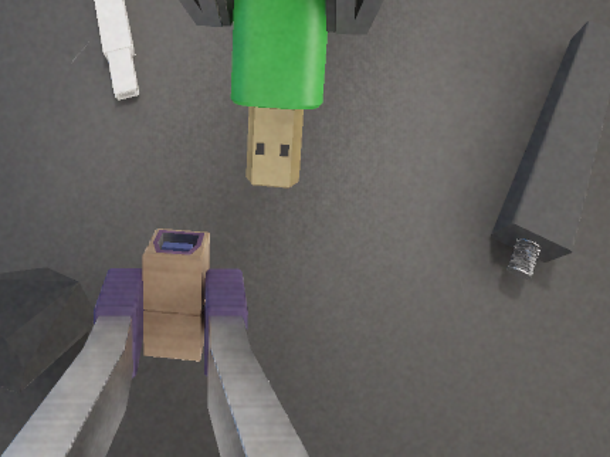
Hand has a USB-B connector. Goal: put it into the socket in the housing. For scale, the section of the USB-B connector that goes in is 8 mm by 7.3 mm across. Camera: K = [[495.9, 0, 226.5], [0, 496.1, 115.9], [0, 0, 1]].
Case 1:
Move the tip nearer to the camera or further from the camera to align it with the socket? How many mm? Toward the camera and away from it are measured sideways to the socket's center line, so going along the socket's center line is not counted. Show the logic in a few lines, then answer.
Tip at [272, 179], socket at [177, 242]
Gap along the axis ≈ 24.7 mm
Pushed straight in, it lands at [264, 318]
Its miss has a component of 72.7 px nearer to the camera
Scale that way ≈ 2.96 px/mm
Offset = 72.7 / 2.96 = 24.6 mm
=> Further, 24.6 mm

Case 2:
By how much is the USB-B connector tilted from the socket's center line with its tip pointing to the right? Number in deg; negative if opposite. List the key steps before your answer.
Tip at [272, 179]
20 mm back along its center line: [279, 48]
If it were straight, that would be at [279, 49]
The difference has a component of 0.3 px to the right
At about 6.9 px/mm, that's 0.3 / 6.9 = 0.0 mm
Its rear end leans asin(0.0 / 20) = 0° that way
=> 0

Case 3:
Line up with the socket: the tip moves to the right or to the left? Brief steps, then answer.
Tip at [272, 179], socket at [177, 242]
Gap along the axis ≈ 24.7 mm
Pushed straight in, it lands at [264, 318]
Its miss has a component of 87.6 px to the right
Scale that way ≈ 5.26 px/mm
Offset = 87.6 / 5.26 = 16.7 mm
=> Left

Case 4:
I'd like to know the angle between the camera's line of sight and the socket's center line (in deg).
61°

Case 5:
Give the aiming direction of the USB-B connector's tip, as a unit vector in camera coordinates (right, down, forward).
[-0.03, 0.98, 0.20]
